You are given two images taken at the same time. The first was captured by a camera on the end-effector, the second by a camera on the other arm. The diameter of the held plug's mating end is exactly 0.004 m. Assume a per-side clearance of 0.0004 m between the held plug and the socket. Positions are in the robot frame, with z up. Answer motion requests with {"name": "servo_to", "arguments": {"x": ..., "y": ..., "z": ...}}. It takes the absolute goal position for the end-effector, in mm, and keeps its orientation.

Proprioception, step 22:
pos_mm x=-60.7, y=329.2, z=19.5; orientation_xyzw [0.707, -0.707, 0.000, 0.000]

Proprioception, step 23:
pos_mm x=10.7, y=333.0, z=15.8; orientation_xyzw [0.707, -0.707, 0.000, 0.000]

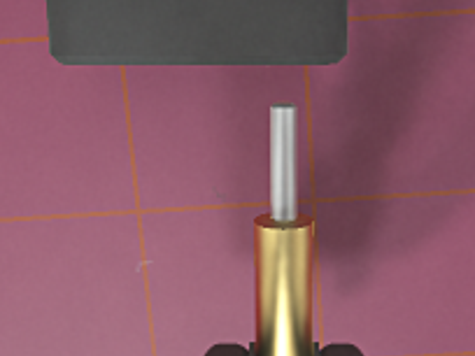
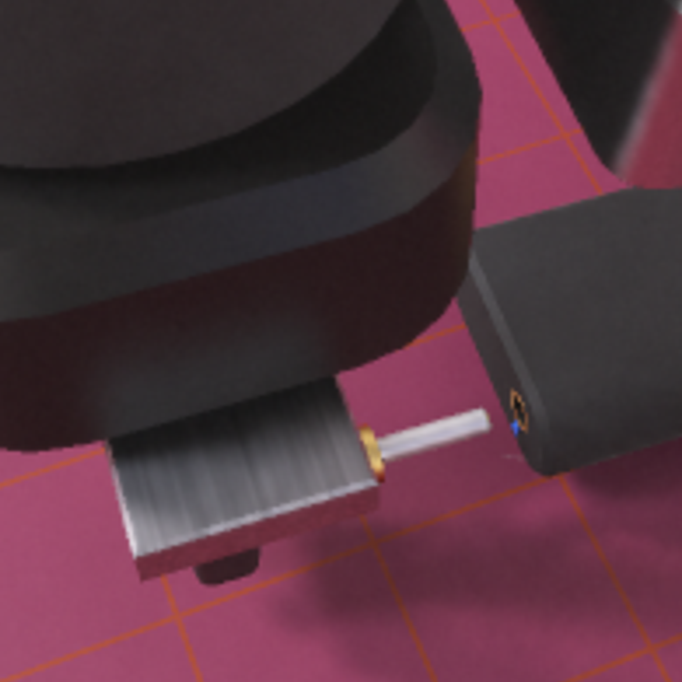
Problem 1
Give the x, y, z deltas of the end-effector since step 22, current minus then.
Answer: x=71.4, y=3.8, z=-3.7
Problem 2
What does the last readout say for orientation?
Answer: [0.707, -0.707, 0.000, 0.000]
